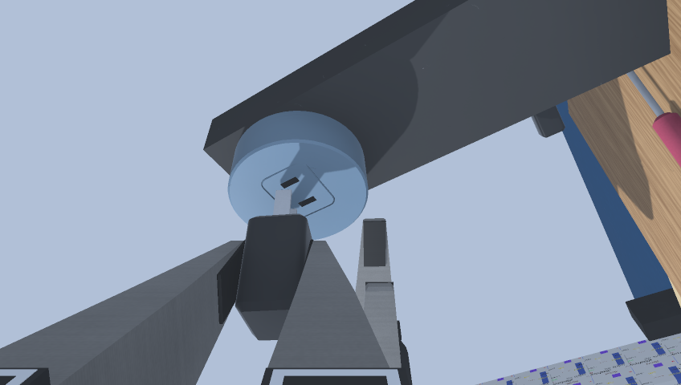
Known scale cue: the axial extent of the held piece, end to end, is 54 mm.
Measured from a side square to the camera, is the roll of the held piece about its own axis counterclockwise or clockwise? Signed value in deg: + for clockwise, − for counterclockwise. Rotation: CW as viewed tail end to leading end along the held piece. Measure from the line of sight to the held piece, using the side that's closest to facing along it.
-14

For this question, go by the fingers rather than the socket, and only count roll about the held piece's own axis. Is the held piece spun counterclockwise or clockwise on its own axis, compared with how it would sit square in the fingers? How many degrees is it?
Counterclockwise, 5°

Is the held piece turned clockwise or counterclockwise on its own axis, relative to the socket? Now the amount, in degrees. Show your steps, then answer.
Across its leading end, its midline runs from [279, 200] to [294, 199]
Matched to the socket, that would run from [280, 202] to [293, 197]
So it's rolled about 25° clockwise
So: Clockwise, 25°

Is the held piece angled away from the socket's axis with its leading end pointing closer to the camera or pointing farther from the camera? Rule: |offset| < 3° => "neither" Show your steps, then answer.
Leading end at [286, 200]
50 mm back along its center line: [276, 314]
If it were straight, that would be at [279, 305]
The difference has a component of 9.9 px farther from the camera
At about 1.62 px/mm, that's 9.9 / 1.62 = 6.1 mm
Its tail end leans asin(6.1 / 50) = 7° that way, so its leading end points closer to the camera
So: Closer

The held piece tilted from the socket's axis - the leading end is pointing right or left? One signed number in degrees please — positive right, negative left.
1

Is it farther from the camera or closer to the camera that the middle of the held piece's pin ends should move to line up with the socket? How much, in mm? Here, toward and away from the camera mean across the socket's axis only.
Closer, 3.8 mm

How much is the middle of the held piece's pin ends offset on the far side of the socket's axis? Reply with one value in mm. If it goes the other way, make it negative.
3.8
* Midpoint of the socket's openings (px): [298, 192]
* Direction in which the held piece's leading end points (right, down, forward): [-0.01, -0.77, 0.64]
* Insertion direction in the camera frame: [-0.04, -0.69, 0.73]
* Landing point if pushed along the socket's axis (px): [287, 198]
